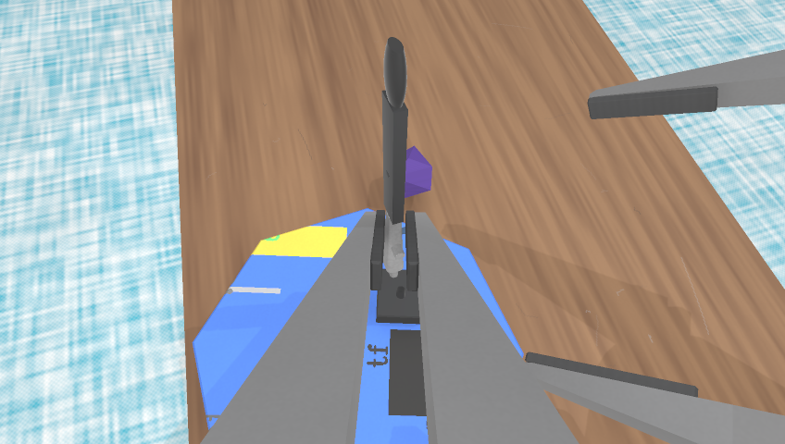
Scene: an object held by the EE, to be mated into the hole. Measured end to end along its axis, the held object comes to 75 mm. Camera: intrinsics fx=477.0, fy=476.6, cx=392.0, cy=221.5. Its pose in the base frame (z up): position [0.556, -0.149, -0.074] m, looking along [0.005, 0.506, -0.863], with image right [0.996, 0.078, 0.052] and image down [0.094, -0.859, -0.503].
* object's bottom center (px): (392, 272)
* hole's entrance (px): (400, 292)
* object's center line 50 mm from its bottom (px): (394, 151)
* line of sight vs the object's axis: 31°

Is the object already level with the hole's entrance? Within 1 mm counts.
no
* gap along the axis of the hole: 16 mm
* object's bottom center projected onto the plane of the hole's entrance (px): (390, 292)

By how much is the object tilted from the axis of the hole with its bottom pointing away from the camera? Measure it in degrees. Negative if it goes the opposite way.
-6

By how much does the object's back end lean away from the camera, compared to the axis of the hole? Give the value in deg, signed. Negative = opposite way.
6

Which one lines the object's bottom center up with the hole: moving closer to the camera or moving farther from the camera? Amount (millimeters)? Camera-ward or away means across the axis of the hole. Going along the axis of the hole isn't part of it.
farther, 1 mm

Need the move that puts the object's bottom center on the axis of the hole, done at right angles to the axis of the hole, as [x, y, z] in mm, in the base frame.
[3.4, 0.4, 0.0]

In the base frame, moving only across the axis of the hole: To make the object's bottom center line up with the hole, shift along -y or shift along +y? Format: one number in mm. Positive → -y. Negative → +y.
0

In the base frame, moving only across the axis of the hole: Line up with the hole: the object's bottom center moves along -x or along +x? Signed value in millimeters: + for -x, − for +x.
-3

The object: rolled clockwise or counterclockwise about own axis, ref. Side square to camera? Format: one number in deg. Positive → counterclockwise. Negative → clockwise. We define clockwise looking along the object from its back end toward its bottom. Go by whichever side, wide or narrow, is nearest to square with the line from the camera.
19

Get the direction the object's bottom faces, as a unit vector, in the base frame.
[0.05, -0.11, -0.99]

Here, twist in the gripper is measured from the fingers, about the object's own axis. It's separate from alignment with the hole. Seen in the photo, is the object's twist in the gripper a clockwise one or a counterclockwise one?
It's a counterclockwise twist.

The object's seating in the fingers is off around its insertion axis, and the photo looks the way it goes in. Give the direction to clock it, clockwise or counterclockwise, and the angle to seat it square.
clockwise, 20°

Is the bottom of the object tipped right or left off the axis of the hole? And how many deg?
right, 4°

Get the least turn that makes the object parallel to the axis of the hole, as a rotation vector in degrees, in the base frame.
[6, 3, 0]

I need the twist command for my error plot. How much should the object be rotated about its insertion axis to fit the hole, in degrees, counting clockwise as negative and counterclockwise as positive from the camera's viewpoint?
-20°
